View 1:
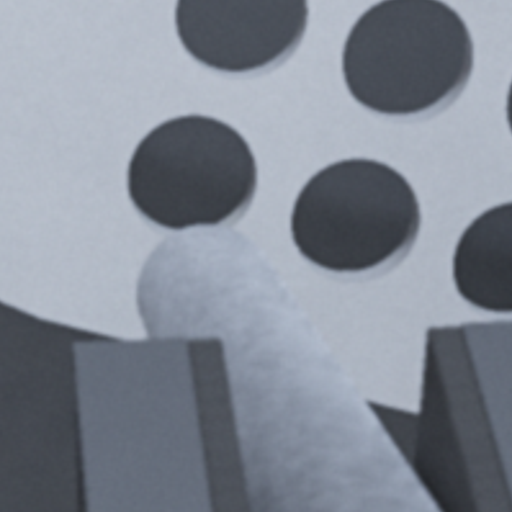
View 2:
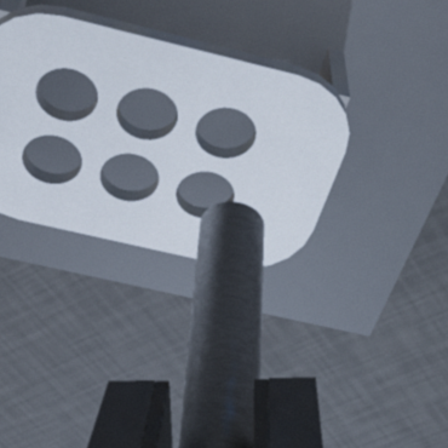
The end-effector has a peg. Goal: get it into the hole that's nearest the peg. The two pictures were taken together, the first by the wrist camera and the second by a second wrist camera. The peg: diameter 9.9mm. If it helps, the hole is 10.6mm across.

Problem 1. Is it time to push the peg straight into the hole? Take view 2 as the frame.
Not yet. Swing the peg's back end 3.8 degrees towards the camera, pivoting on its tip. Move the peg 1.5 mm left and 1.3 mm away from the camera. Then slide it straight in.
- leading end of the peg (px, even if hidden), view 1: (204, 289)
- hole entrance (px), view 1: (192, 178)
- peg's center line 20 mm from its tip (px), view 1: (243, 364)
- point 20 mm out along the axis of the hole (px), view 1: (217, 248)
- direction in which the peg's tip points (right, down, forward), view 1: [-0.06, -0.22, 0.97]
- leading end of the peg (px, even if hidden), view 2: (232, 220)
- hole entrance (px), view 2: (225, 133)
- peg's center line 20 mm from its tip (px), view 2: (226, 317)
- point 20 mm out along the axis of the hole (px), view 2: (223, 203)
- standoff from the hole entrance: 25.9 mm
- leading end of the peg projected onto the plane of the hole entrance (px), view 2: (234, 127)
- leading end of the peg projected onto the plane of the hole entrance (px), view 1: (173, 194)
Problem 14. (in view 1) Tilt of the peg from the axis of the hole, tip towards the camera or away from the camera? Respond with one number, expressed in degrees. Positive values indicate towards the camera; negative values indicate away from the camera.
-3.1
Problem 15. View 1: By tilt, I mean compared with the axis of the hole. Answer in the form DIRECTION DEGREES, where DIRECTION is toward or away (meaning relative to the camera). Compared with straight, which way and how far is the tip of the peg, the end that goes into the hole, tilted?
away 3.1
